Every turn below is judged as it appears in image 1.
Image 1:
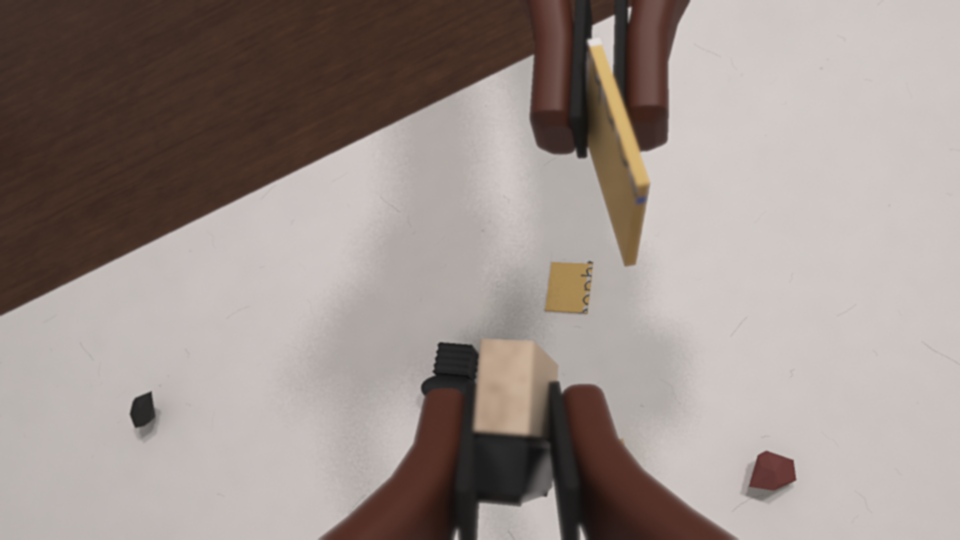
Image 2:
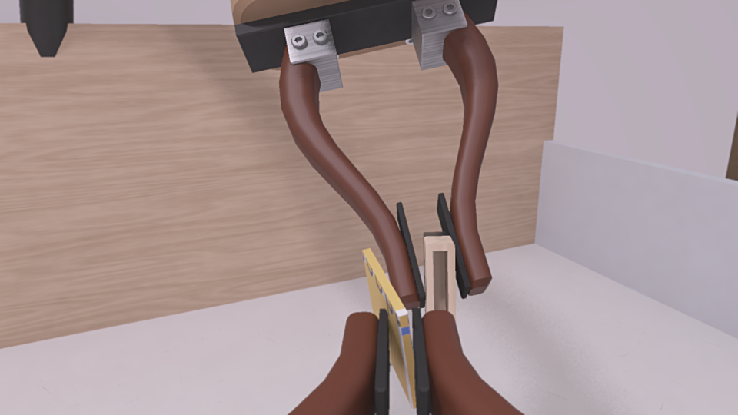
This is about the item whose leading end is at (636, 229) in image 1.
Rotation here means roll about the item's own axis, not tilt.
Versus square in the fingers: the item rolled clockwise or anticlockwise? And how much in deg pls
Clockwise, 6°
